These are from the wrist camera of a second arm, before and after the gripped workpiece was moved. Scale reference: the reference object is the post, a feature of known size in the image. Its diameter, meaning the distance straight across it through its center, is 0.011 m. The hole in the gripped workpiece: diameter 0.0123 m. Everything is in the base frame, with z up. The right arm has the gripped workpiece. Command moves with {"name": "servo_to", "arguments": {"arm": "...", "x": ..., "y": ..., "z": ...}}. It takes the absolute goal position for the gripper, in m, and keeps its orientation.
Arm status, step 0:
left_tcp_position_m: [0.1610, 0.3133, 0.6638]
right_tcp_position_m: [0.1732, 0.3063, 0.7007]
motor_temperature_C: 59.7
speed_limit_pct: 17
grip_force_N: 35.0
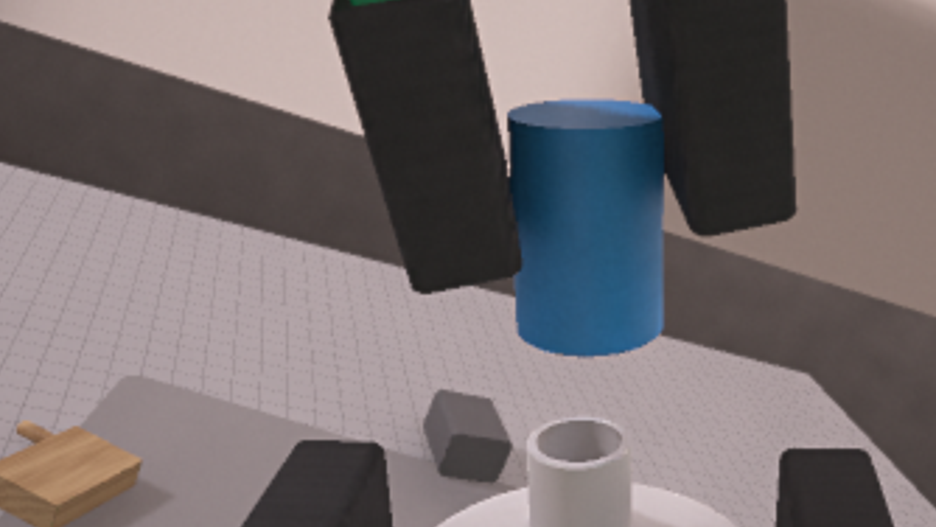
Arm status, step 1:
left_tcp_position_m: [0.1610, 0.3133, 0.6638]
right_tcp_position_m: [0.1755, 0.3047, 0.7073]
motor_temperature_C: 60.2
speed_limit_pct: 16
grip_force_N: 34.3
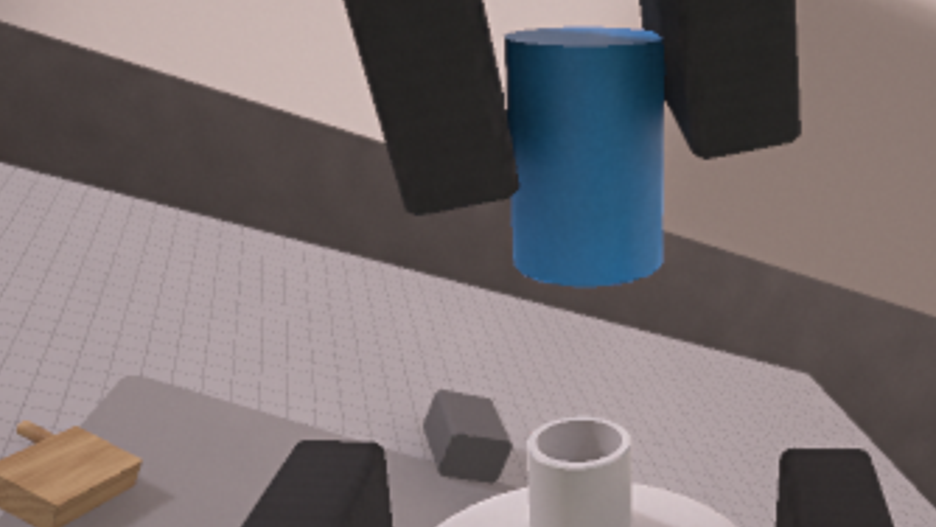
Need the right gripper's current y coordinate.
0.3047 m
